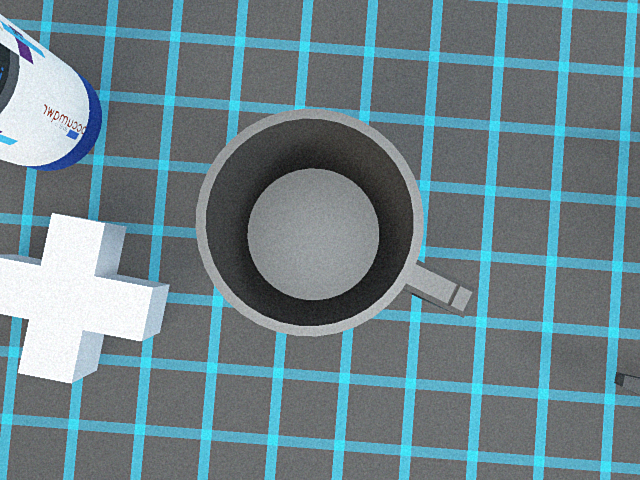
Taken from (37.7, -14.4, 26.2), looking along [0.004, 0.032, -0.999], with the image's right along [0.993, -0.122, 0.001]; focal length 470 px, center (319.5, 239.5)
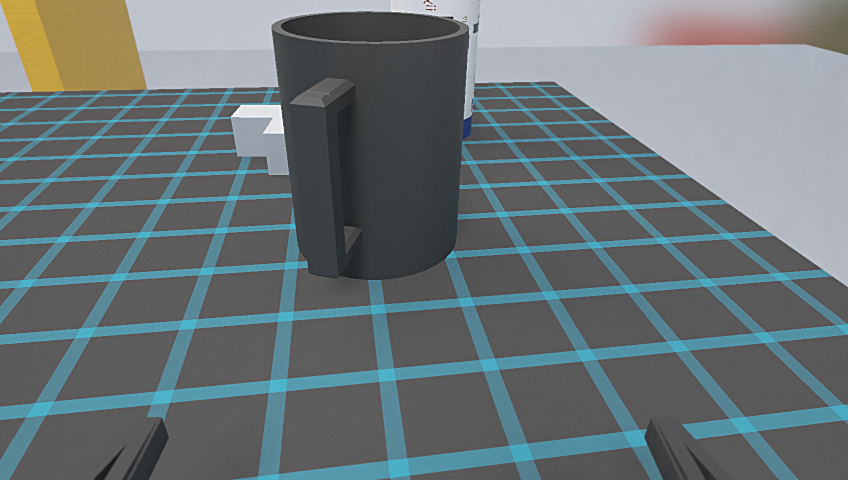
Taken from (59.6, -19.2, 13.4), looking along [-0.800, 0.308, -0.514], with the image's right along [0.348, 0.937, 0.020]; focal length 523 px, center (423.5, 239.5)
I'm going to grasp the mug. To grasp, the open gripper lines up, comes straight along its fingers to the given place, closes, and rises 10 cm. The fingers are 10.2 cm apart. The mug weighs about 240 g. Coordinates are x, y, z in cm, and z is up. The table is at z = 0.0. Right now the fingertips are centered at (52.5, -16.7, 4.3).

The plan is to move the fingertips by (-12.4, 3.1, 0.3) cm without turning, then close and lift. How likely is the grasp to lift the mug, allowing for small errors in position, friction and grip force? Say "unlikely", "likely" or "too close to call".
likely

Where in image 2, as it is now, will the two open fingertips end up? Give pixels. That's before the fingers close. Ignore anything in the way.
(260, 169) and (505, 172)

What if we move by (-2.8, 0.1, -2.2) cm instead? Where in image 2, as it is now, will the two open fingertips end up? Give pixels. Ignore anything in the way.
(193, 402) and (562, 402)

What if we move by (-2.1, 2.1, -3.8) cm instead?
(279, 438) and (625, 438)

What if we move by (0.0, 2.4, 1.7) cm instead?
(271, 342) and (755, 344)

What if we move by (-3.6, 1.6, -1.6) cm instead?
(243, 354) and (593, 355)

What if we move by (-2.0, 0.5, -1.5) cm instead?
(202, 399) and (594, 399)
